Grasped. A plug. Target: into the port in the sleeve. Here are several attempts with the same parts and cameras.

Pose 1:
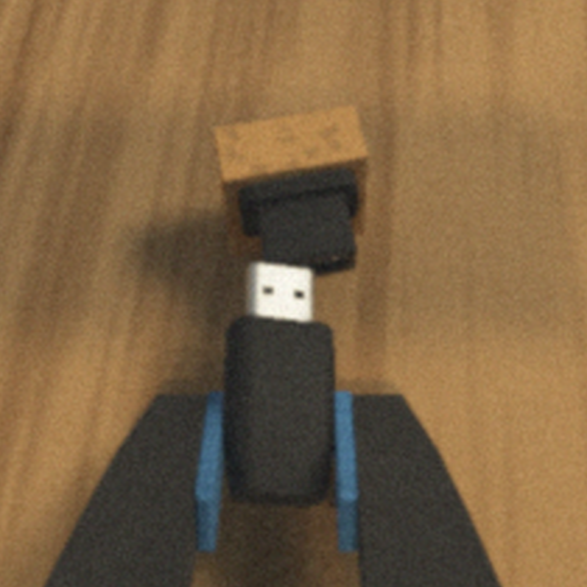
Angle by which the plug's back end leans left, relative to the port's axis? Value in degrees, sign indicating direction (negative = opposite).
+11

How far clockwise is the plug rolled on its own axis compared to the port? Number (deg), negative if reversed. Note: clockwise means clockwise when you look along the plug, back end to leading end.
+19

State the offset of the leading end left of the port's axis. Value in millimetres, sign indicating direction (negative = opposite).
+3.8

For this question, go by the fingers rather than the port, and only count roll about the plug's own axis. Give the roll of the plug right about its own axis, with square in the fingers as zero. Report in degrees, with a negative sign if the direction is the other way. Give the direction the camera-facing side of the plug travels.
+19

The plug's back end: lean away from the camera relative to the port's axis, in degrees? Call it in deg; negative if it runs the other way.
+7

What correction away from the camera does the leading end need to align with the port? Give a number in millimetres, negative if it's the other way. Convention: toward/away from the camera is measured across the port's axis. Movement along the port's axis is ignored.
+2.9
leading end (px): [280, 268]
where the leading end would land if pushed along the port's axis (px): [279, 263]

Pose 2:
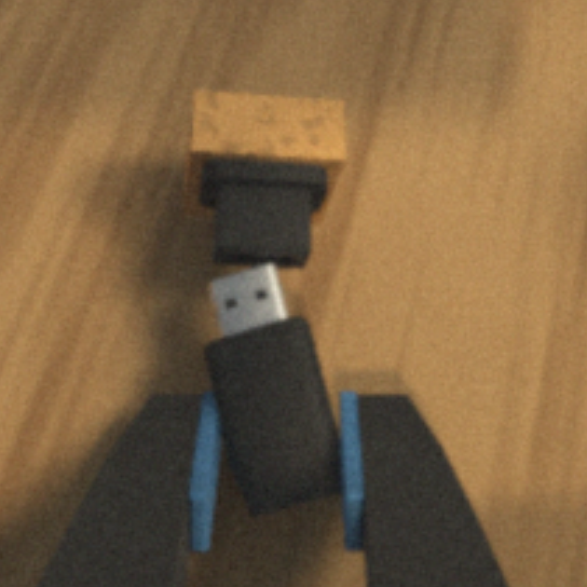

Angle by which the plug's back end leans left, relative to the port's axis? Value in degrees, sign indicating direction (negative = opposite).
-15

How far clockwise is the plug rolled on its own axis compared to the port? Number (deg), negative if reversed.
-17

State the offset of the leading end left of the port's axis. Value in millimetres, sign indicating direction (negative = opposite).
+2.3

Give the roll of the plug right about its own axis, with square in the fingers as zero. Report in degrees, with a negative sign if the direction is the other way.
-8

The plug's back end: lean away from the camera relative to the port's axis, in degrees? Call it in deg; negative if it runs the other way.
+7

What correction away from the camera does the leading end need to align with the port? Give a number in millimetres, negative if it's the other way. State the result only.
-1.4
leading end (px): [241, 273]
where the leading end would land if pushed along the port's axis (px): [241, 264]

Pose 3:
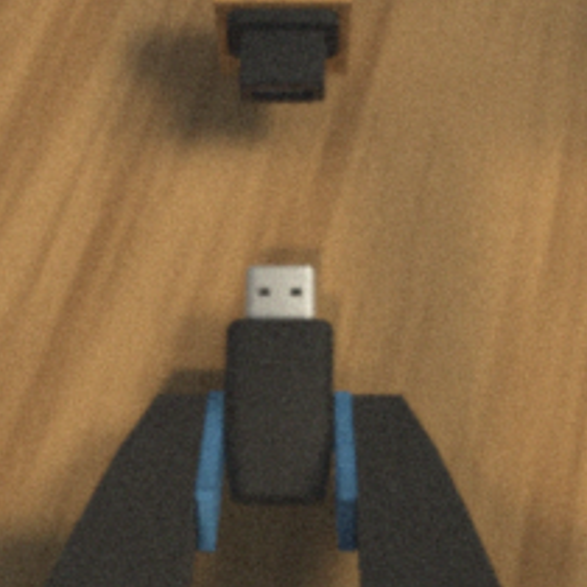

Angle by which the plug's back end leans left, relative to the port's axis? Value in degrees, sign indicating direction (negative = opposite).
0

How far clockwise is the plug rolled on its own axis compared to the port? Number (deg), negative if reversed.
0

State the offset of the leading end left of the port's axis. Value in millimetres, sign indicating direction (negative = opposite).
0.0

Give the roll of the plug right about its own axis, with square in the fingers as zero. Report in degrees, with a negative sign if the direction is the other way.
0

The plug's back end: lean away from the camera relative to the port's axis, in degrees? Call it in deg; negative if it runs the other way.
0

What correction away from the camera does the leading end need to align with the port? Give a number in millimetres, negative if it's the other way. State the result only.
0.0
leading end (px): [280, 268]
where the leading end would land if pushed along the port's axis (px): [282, 94]

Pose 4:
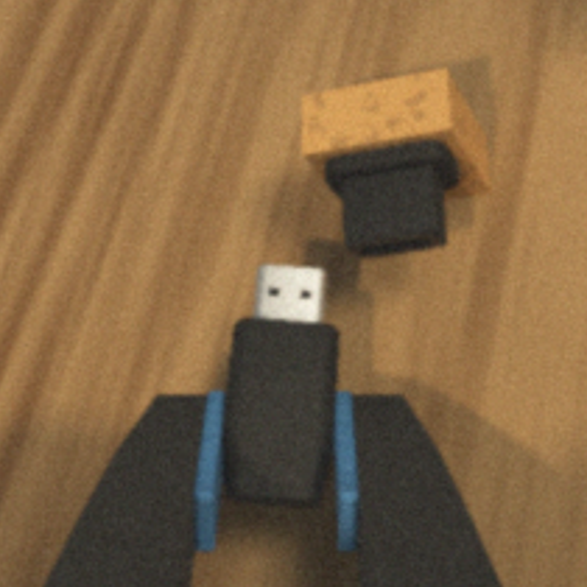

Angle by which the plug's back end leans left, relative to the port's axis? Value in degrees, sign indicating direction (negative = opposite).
+5

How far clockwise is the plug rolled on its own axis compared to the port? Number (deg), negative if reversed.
+22

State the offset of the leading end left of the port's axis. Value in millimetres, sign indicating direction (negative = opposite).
+12.1

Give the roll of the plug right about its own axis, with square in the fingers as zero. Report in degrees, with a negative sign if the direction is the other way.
0

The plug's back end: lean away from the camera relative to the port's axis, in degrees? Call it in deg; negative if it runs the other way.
+1

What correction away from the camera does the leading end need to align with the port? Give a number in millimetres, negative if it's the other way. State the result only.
-4.9
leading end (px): [292, 269]
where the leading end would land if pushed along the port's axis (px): [292, 263]
